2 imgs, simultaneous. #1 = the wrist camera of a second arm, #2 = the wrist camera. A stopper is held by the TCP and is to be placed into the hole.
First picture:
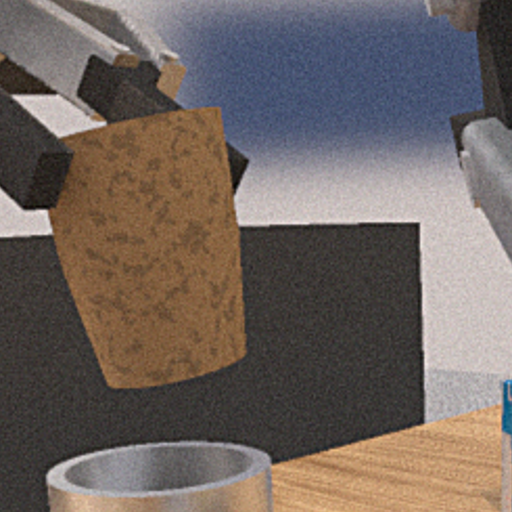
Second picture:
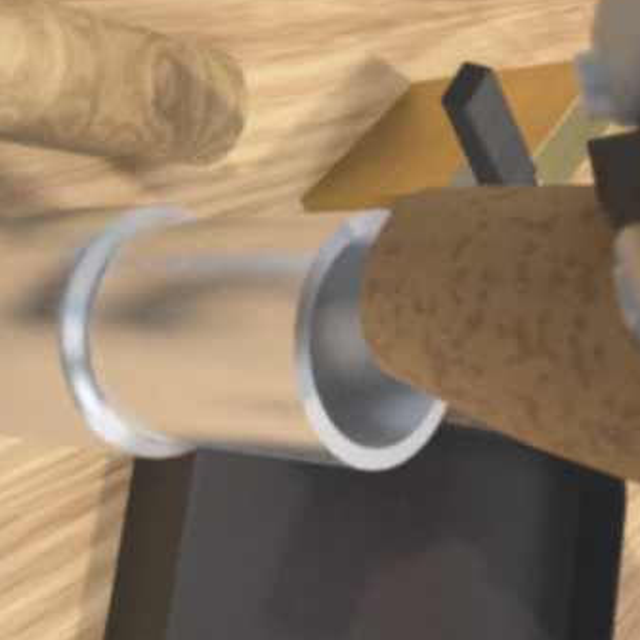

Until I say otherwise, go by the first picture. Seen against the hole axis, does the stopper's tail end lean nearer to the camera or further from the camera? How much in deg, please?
4° nearer

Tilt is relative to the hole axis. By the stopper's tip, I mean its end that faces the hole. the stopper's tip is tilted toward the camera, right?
no

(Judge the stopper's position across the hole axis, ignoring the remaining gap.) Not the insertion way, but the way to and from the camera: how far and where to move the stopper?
13 mm closer to the camera
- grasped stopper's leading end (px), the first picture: (176, 366)
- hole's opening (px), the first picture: (158, 466)
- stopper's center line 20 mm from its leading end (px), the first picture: (152, 258)
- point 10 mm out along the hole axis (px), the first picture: (153, 408)
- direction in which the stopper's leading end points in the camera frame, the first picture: [0.18, 0.95, 0.25]
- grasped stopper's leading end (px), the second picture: (424, 284)
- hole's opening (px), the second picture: (384, 339)
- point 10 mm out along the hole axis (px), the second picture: (438, 341)
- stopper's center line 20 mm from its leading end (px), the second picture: (554, 313)
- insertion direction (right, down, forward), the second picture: [-0.81, -0.02, 0.59]
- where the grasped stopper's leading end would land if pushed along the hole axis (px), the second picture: (337, 284)
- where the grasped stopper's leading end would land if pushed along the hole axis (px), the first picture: (182, 449)

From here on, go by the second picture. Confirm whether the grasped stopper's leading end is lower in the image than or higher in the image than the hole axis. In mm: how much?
8 mm higher

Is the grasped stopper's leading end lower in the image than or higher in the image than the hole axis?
higher
